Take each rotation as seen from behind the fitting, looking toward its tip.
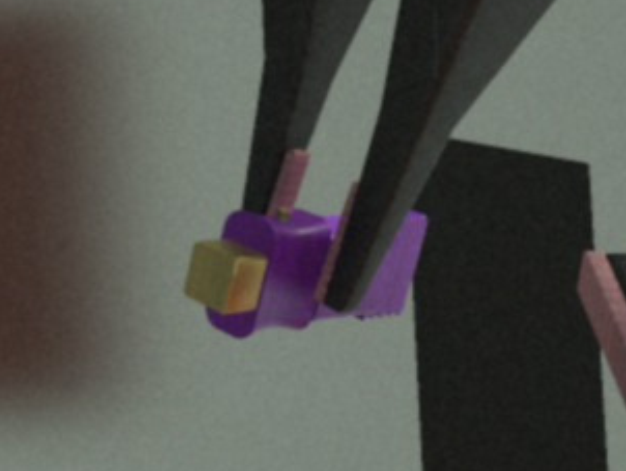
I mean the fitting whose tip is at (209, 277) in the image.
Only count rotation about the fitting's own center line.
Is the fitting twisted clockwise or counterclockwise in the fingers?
Clockwise
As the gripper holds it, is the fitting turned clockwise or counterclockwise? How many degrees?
5 degrees clockwise
